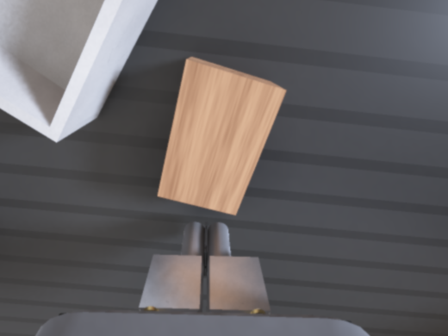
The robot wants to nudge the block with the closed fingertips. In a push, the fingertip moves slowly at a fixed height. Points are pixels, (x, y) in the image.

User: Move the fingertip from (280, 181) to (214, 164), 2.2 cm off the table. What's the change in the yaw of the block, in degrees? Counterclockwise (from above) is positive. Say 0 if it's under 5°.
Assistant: -32
